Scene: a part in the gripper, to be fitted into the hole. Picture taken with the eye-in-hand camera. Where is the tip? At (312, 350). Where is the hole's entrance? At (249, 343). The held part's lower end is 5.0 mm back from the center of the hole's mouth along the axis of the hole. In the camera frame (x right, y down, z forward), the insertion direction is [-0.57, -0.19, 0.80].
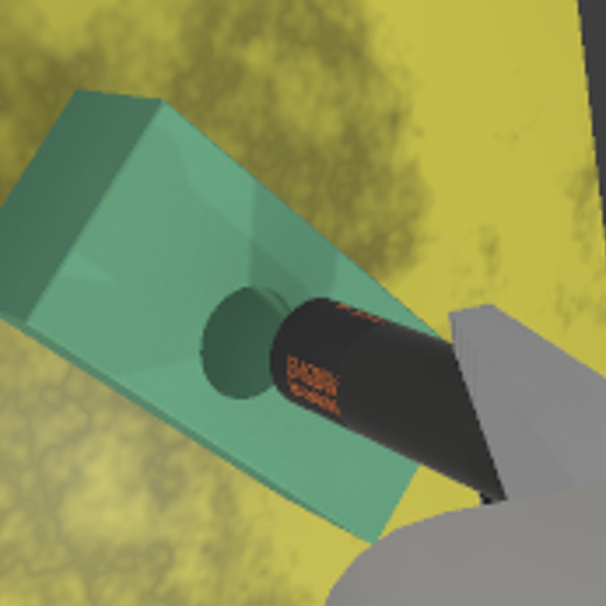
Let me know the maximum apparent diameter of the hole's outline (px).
116 px

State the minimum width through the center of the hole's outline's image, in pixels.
91 px

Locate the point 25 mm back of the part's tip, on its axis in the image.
(448, 408)

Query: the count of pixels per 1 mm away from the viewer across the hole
6.1

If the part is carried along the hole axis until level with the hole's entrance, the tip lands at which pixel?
(288, 342)

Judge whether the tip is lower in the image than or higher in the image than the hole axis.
Higher

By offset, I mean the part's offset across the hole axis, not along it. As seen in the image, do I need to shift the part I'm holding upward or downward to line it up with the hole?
downward

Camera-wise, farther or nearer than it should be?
Farther

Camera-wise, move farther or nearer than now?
Nearer

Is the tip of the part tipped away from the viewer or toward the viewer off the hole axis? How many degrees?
Toward, 1.5°

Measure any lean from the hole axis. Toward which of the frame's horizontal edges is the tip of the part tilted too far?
Toward the top edge
